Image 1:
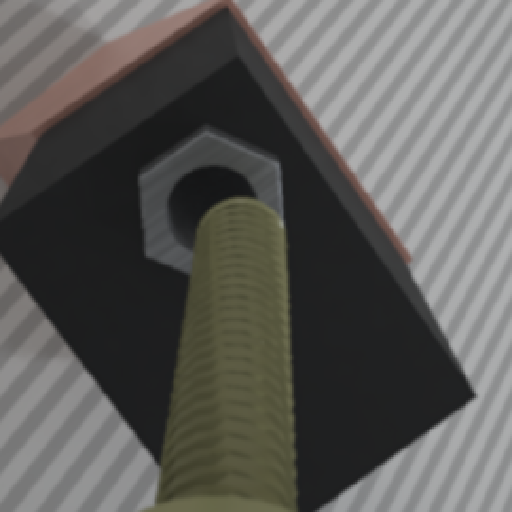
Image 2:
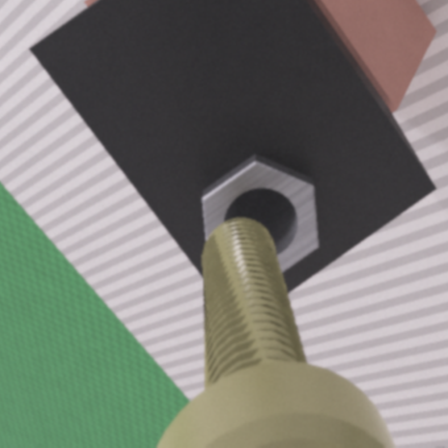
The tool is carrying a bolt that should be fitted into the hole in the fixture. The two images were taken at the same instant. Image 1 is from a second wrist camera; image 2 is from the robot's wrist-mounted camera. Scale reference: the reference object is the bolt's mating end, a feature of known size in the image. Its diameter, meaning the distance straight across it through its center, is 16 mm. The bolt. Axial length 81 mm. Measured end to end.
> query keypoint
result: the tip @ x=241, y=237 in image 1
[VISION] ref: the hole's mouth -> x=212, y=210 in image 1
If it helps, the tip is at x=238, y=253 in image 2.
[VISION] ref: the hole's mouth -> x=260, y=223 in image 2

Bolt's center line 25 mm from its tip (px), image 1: x=236, y=329
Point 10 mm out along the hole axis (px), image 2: x=261, y=245
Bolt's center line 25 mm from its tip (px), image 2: x=246, y=309
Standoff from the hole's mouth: 12.5 mm
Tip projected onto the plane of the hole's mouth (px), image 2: x=240, y=224
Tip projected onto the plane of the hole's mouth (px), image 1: x=238, y=209
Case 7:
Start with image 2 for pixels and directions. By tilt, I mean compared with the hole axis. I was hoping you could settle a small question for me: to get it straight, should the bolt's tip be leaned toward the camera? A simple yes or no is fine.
Yes
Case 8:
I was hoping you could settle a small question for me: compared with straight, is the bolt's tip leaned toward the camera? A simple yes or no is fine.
No
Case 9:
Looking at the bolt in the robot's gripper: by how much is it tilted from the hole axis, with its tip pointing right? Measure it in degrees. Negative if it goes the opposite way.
-5
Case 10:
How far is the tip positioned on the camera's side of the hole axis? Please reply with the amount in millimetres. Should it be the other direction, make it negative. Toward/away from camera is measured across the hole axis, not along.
-0.2
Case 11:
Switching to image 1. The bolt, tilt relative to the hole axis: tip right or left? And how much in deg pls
5° right
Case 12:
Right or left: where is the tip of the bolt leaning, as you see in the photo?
right
